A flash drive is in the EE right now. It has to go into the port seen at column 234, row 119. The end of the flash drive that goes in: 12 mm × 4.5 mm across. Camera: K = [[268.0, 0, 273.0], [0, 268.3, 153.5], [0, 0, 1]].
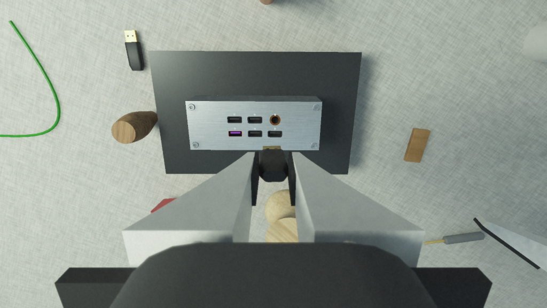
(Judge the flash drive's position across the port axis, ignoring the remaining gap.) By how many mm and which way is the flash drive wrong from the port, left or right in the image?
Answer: 35.4 mm right
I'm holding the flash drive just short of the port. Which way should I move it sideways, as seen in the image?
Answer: Left.
